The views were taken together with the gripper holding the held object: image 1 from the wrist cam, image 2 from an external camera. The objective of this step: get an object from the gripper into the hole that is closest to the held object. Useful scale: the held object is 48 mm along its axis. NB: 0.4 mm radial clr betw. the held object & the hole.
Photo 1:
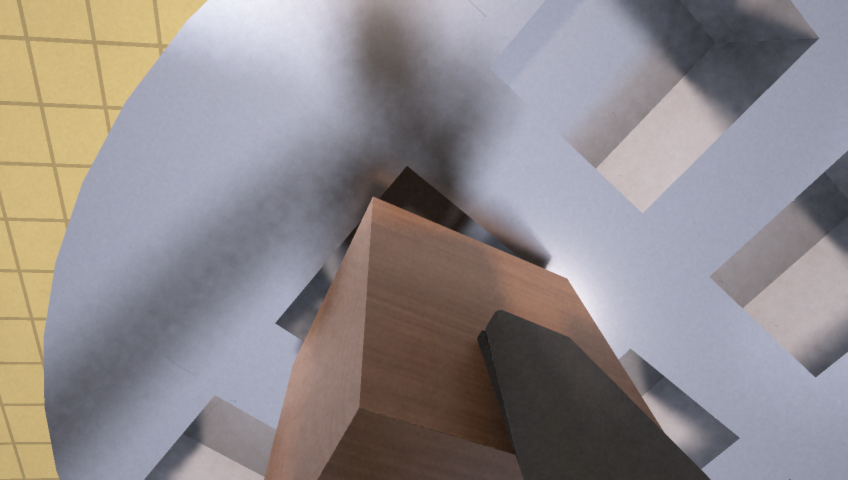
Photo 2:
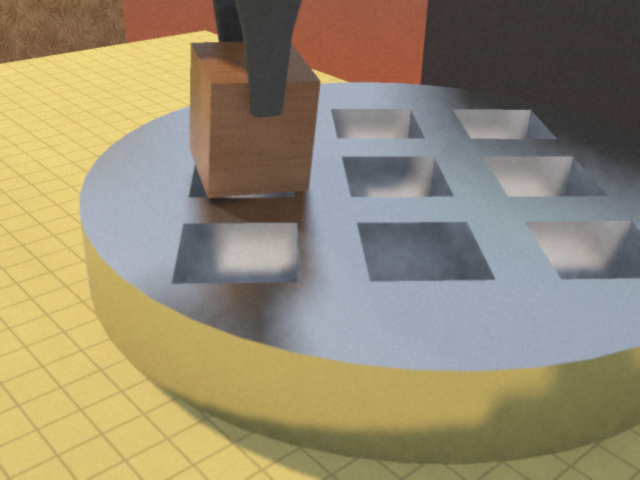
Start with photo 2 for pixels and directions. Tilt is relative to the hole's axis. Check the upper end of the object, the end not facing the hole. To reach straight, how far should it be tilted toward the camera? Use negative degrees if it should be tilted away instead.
-5°
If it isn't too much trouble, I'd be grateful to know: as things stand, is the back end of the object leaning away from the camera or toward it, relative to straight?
Toward
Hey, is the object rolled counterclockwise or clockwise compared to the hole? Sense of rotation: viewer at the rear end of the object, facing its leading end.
Counterclockwise
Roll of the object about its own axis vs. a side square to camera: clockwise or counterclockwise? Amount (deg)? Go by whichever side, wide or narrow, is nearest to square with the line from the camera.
15° counterclockwise
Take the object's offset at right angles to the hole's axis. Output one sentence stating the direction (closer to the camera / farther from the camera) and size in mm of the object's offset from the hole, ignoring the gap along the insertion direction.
The object is 0.7 mm closer to the camera.
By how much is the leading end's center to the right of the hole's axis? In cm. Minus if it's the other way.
+0.18
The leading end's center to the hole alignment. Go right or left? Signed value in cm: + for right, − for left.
-0.18
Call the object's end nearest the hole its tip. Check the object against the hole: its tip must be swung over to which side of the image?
Right
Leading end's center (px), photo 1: (426, 322)
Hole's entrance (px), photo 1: (420, 307)
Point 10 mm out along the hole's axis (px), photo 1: (423, 333)
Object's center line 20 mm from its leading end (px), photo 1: (435, 397)
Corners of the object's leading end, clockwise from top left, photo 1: (373, 196), (567, 278), (466, 418), (292, 364)
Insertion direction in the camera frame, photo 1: [-0.07, -0.35, 0.93]
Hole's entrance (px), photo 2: (243, 175)
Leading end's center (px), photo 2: (247, 169)
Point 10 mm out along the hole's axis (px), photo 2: (242, 153)
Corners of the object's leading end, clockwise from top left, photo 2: (189, 148), (281, 144), (308, 190), (208, 198)
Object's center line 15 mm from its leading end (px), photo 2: (249, 136)
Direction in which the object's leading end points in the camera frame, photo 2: [-0.11, 0.83, 0.55]
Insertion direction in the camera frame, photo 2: [-0.03, 0.88, 0.47]
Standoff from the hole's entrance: 0.33 cm
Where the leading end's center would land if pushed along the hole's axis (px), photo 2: (247, 176)
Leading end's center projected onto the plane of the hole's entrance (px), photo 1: (424, 314)
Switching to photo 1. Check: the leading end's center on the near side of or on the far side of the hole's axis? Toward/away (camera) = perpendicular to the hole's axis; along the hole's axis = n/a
Far side
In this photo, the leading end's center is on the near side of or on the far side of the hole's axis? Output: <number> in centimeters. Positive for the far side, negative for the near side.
+0.17
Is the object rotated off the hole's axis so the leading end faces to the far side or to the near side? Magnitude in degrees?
7° to the near side
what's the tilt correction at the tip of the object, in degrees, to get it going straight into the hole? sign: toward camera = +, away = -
-7°
